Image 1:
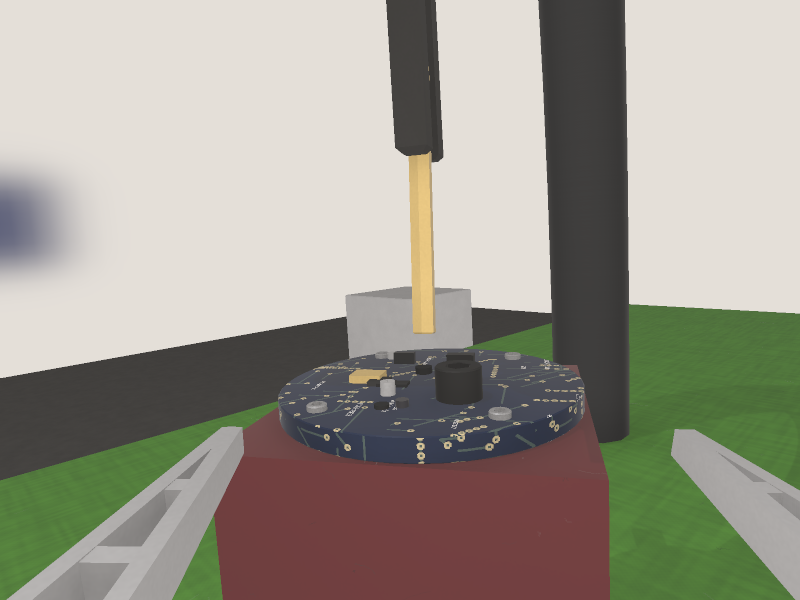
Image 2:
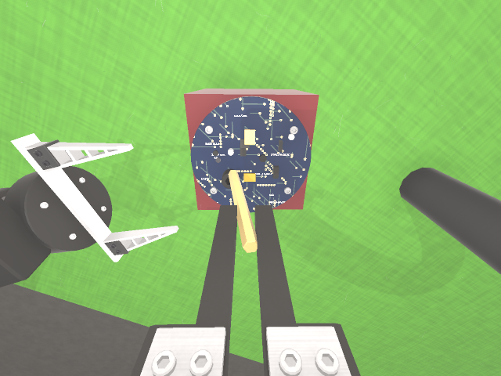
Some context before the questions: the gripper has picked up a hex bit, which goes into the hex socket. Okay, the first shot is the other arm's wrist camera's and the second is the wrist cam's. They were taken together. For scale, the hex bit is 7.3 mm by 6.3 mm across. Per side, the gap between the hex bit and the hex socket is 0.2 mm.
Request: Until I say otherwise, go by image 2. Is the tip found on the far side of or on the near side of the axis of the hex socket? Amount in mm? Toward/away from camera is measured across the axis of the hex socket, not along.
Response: 10.8 mm to the near side

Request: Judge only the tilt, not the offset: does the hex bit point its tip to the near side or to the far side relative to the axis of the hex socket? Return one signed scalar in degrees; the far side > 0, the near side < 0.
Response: 1.8

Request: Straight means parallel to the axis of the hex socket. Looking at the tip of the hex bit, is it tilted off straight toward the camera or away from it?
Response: Away

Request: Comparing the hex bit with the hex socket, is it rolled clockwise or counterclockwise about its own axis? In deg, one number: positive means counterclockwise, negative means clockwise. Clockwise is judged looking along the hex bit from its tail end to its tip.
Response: 0.0
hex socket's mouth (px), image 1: (457, 365)
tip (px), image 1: (424, 333)
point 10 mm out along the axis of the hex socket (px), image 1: (456, 331)
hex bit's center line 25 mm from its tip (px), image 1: (422, 251)
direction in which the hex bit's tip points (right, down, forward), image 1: [0.02, 1.00, -0.02]
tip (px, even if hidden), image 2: (233, 173)
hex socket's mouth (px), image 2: (229, 181)
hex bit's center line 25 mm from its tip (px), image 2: (236, 188)
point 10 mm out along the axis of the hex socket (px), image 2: (229, 186)
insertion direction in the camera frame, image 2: [-0.01, -0.46, 0.89]
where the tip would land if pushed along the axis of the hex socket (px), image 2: (233, 169)
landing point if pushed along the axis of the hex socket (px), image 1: (425, 362)
